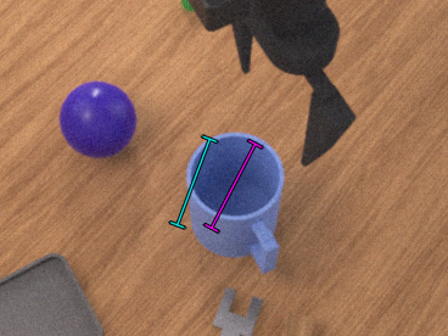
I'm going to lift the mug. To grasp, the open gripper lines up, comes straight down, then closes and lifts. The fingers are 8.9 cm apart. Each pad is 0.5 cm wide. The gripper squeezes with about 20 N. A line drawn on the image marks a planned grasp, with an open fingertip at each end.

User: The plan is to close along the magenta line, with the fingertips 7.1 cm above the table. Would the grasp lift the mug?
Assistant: Yes
